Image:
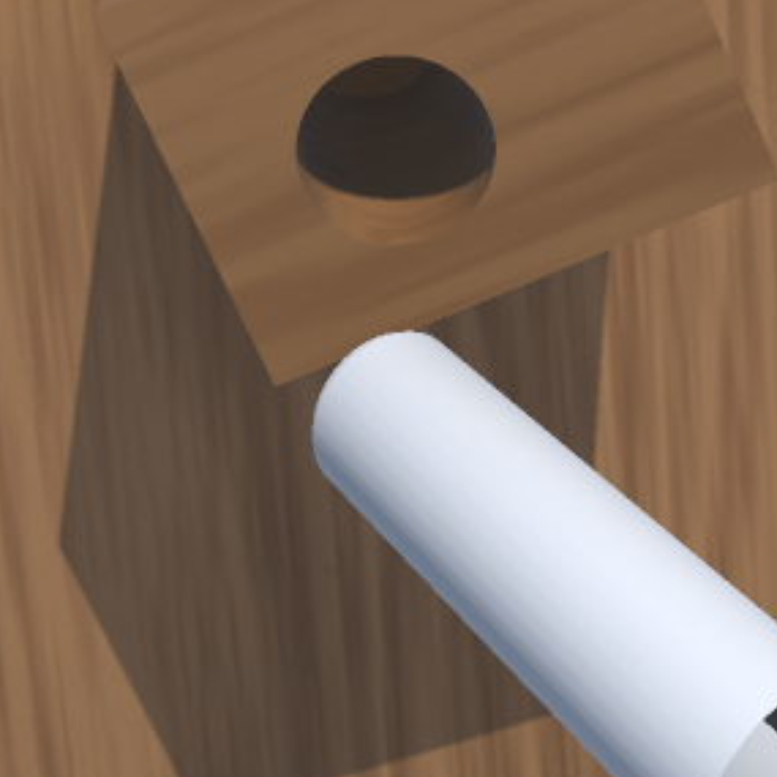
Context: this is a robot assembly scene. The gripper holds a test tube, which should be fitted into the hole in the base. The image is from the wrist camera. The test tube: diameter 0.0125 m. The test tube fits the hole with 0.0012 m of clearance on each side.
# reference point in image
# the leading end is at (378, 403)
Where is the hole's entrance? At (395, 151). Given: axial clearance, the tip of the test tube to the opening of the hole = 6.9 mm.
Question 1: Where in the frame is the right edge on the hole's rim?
(494, 134)
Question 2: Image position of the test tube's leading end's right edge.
(439, 367)
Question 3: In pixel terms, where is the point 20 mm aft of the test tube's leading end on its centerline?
(563, 576)
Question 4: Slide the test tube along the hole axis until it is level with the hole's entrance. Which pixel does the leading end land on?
(371, 358)
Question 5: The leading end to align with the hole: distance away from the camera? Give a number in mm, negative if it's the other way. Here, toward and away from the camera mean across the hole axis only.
-16.0
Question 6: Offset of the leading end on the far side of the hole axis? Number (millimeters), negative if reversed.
16.0
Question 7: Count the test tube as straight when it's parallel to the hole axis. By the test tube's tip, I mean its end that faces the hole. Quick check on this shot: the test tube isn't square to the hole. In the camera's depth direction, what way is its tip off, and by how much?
Toward the camera, 13°
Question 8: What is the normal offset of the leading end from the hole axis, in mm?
16.7
